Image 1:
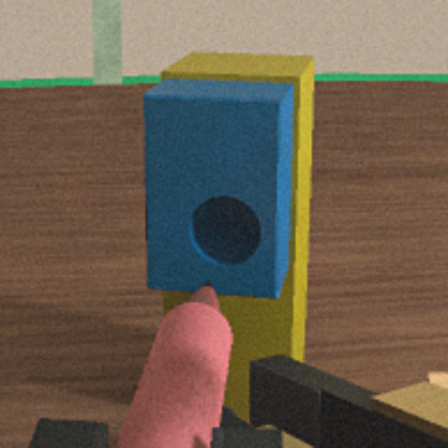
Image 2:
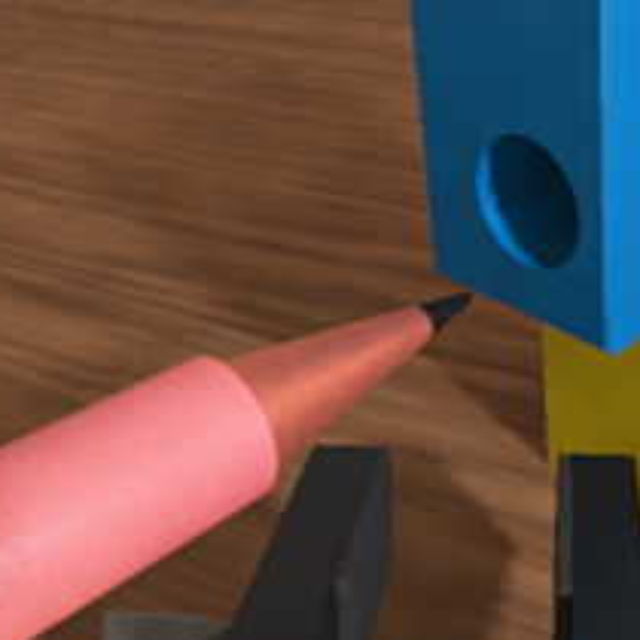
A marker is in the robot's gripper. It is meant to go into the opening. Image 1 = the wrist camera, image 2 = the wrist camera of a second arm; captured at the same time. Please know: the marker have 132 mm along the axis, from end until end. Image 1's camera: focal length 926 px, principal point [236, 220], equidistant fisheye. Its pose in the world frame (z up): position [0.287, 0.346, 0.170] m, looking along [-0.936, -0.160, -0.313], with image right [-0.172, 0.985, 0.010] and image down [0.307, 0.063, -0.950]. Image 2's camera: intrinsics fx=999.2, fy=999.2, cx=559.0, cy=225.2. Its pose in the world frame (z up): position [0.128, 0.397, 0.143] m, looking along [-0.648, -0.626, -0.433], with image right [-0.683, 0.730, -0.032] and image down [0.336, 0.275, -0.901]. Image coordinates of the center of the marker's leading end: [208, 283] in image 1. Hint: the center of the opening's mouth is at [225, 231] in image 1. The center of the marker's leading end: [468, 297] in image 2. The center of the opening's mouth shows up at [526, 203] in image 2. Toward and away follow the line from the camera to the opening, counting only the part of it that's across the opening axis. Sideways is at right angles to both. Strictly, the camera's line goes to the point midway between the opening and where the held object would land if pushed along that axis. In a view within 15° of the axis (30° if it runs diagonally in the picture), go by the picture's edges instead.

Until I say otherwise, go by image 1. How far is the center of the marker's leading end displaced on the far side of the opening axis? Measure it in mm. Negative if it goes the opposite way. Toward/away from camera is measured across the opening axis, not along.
12.4
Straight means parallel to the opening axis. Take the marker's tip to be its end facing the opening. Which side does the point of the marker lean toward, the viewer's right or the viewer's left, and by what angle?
The viewer's left, 4°
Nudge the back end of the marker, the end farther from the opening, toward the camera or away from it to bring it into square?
Away from it
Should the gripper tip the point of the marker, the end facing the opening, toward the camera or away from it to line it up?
Toward the camera
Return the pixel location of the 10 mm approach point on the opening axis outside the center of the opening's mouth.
[218, 242]
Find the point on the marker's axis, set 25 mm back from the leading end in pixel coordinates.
[201, 312]
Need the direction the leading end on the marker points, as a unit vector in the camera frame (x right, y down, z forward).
[0.05, -0.24, 0.97]
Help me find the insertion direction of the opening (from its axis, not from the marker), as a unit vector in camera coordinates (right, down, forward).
[0.17, -0.31, 0.94]
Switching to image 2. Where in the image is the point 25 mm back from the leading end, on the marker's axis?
[343, 364]
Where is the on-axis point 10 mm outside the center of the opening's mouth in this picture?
[477, 225]
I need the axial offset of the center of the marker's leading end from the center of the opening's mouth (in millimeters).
10.6
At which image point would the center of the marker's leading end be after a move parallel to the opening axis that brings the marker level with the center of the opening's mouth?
[518, 271]
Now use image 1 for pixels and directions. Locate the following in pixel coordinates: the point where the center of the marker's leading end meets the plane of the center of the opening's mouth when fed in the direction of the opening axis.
[215, 270]
